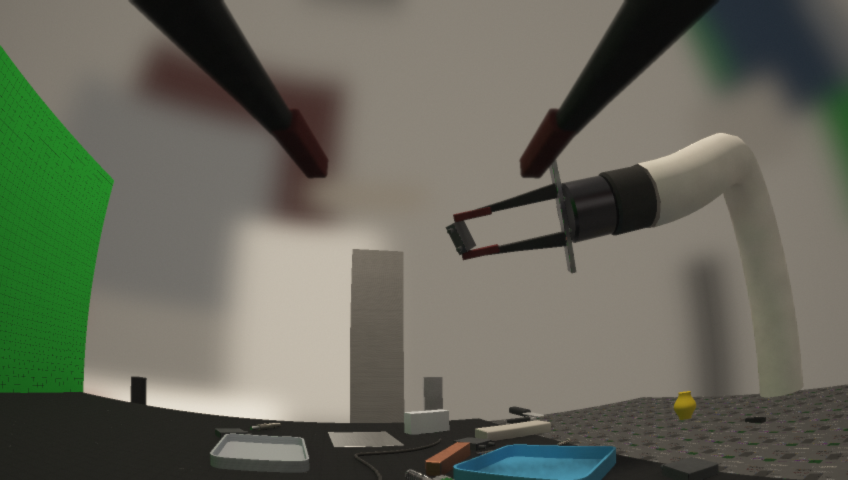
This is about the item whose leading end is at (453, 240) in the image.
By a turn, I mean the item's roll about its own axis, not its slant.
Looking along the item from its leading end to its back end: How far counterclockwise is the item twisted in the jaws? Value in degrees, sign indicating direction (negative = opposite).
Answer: 16

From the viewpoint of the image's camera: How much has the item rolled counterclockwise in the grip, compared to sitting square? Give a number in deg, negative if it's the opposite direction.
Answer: 16

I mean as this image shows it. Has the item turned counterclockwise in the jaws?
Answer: yes
